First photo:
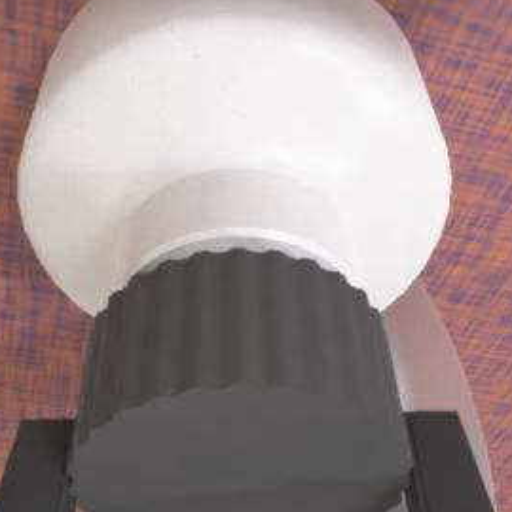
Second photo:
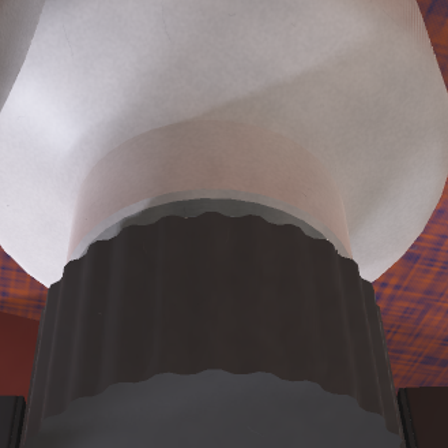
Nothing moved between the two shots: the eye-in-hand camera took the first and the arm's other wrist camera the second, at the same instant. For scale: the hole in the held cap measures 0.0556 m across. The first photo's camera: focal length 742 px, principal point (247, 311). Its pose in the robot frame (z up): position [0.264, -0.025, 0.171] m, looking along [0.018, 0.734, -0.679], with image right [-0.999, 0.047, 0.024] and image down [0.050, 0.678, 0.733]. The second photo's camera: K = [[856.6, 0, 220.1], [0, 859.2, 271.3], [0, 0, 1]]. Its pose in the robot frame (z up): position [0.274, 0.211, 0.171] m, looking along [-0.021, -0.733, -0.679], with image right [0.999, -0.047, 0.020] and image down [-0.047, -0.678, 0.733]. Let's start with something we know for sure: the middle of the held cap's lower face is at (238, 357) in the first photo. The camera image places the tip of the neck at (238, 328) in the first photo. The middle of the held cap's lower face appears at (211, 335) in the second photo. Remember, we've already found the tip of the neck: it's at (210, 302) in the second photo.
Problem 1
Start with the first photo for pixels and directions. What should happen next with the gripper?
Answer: It's lined up and straight, so guide it straight on.
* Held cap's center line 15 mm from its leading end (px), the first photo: (239, 418)
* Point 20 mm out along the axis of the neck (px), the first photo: (239, 407)
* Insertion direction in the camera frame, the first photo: [-0.02, -0.73, 0.68]
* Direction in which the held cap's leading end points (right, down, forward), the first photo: [-0.03, -0.73, 0.68]
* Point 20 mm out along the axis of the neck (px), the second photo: (211, 392)
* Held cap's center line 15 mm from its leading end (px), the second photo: (212, 406)
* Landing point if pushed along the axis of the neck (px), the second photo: (210, 302)
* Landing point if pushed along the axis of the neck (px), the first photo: (237, 328)
